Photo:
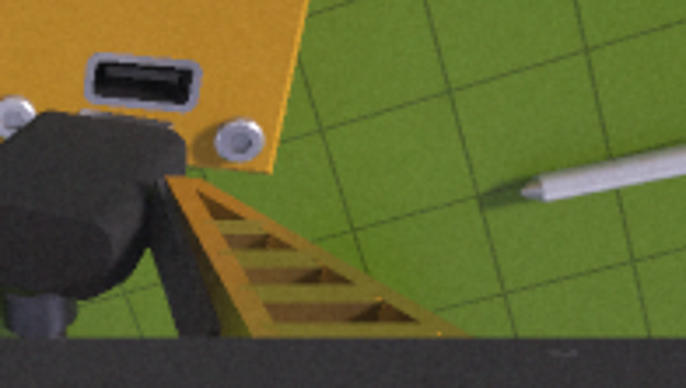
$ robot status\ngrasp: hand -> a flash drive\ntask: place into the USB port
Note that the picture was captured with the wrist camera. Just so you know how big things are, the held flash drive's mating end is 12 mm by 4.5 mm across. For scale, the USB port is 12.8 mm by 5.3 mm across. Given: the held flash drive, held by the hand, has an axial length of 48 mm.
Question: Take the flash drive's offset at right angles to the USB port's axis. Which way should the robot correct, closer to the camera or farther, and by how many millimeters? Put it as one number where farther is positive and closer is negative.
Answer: -2.1 mm

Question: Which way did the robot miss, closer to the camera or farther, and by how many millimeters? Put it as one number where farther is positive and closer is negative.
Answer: +2.1 mm

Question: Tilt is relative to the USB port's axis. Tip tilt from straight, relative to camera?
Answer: 14° away from the camera.

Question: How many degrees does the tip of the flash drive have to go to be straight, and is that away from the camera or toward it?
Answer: 14°, toward the camera

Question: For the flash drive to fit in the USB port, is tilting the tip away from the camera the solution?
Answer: No

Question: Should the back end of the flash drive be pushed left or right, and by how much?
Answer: Right, 12°

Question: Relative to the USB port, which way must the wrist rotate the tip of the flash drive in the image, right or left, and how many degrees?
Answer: Left, 12 degrees

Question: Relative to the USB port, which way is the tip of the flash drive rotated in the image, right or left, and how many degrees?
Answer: Right, 12 degrees

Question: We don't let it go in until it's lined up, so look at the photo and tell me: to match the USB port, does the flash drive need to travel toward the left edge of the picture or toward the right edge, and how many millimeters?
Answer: Toward the right edge, 2.9 mm

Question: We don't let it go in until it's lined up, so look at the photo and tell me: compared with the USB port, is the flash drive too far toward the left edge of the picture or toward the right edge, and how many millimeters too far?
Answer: Toward the left edge, 2.9 mm
